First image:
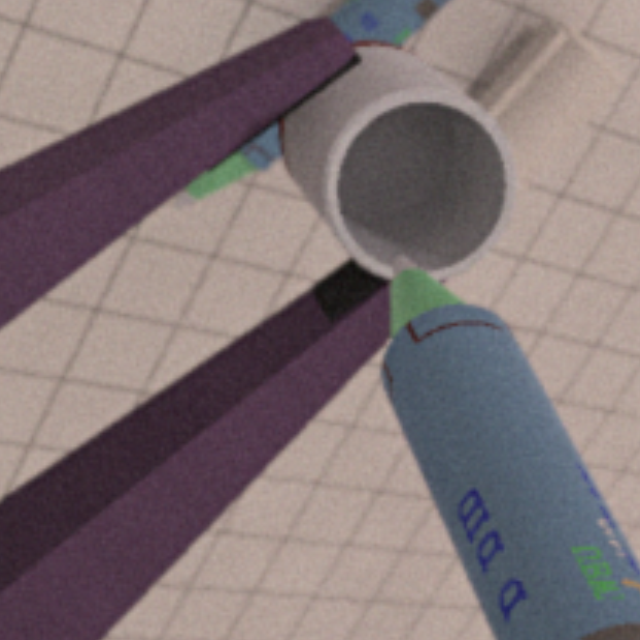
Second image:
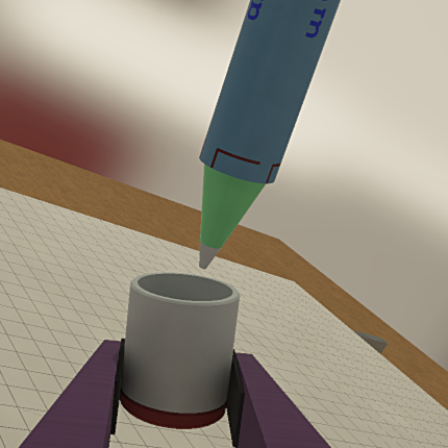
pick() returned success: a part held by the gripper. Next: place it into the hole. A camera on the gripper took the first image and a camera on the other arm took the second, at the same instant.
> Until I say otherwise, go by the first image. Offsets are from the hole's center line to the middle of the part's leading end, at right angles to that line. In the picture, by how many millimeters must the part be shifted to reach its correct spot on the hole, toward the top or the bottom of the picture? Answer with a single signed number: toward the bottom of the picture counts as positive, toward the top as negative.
-5.5 mm
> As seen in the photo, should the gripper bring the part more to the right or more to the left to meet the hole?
It should bring it more to the right.
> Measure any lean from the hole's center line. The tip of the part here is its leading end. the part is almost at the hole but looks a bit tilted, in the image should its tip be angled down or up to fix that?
its tip should be angled down.
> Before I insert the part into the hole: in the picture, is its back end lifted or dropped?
Dropped
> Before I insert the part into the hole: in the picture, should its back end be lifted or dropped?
Lifted
